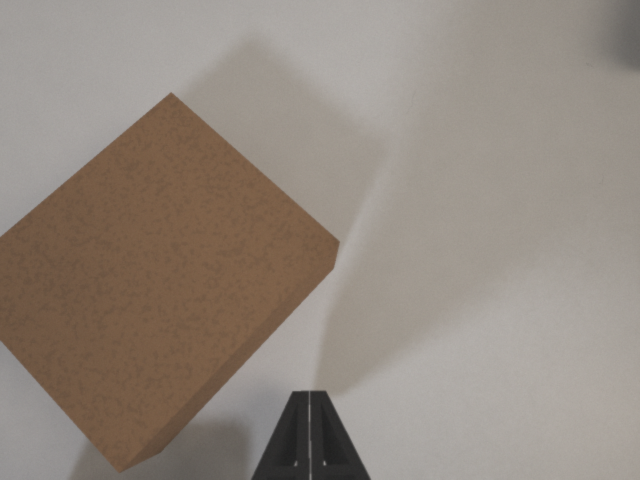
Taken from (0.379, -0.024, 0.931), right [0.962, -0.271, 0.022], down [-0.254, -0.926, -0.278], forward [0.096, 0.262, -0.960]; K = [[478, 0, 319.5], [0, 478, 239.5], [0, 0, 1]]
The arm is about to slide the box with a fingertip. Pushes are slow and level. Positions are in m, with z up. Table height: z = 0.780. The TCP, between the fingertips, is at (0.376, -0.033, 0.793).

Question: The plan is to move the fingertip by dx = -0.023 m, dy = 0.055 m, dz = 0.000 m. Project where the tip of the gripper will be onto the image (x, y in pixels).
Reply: (184, 248)

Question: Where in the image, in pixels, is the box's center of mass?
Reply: (165, 274)

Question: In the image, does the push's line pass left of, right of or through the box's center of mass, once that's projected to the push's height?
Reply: Right of it

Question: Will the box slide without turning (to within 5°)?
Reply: No

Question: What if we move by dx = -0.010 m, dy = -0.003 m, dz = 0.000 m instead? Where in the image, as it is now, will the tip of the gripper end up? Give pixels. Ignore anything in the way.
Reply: (277, 435)

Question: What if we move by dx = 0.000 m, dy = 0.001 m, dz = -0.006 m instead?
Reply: (308, 410)

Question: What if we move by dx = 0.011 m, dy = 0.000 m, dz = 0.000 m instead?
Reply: (349, 403)

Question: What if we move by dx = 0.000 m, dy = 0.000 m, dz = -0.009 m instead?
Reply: (309, 412)
